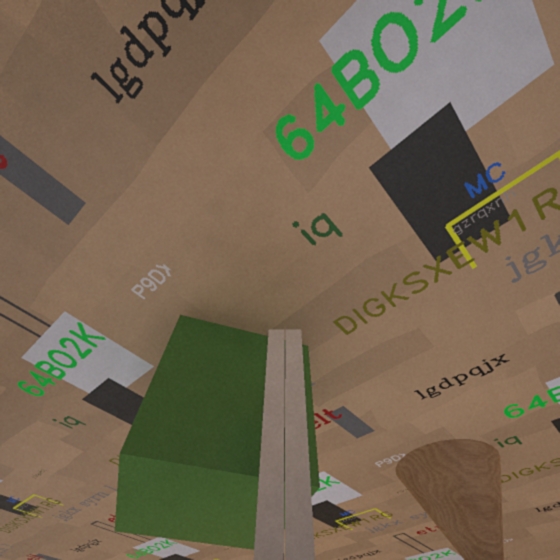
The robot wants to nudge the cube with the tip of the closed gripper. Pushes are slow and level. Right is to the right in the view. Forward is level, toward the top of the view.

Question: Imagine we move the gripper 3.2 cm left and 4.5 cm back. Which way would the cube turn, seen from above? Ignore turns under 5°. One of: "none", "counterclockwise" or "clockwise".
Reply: counterclockwise

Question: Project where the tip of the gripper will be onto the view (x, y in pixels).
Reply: [200, 424]

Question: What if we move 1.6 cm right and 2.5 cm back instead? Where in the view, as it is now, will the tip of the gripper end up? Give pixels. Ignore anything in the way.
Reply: [331, 392]

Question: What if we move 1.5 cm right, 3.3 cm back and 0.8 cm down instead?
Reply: [322, 390]

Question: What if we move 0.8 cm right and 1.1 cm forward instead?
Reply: [313, 314]

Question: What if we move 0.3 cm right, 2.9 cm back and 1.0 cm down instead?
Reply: [291, 377]

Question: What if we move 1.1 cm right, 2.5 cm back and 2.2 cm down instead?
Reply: [310, 348]

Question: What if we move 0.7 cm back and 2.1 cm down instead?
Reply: [284, 314]
